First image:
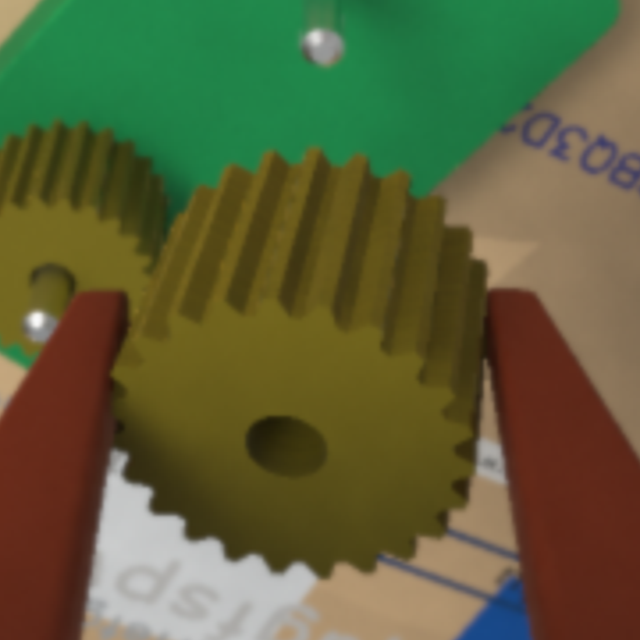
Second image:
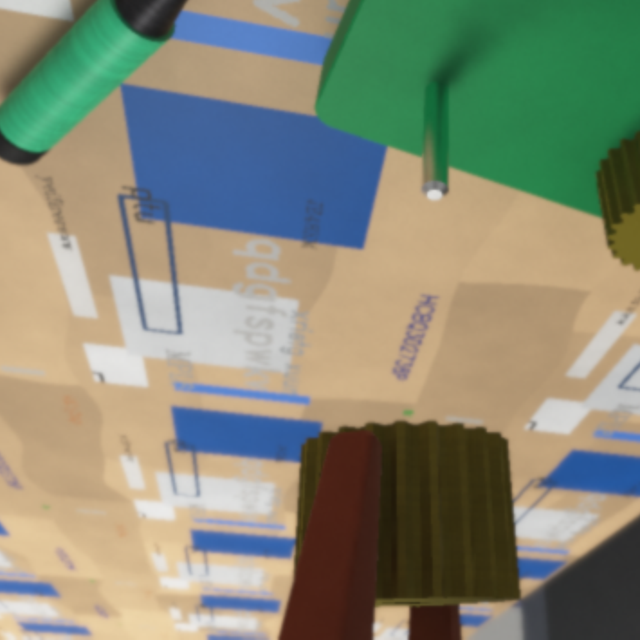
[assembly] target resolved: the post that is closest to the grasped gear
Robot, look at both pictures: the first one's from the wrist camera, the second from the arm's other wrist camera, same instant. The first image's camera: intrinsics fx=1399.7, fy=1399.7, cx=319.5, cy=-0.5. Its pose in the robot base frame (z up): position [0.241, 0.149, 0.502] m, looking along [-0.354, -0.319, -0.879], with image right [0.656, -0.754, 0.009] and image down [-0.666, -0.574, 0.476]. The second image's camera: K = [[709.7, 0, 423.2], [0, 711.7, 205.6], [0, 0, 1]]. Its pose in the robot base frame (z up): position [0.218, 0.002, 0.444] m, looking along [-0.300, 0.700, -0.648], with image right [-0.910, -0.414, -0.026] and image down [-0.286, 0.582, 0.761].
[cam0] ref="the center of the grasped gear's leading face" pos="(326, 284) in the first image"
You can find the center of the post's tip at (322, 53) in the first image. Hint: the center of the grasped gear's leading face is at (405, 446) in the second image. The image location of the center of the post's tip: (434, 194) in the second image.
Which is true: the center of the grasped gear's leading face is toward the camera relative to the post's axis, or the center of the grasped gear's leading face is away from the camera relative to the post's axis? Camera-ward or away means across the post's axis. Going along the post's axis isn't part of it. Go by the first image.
toward
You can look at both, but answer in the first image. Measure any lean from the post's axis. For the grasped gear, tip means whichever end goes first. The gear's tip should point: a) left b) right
a
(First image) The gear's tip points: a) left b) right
b
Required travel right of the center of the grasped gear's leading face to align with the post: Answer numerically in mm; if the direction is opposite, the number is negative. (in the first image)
0.1
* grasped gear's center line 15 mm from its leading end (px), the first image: (296, 404)
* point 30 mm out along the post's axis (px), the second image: (431, 338)
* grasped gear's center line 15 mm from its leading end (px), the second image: (406, 563)
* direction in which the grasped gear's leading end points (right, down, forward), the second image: [-0.02, -0.86, 0.51]
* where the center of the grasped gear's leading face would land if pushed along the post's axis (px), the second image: (416, 198)
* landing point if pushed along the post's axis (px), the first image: (321, 26)
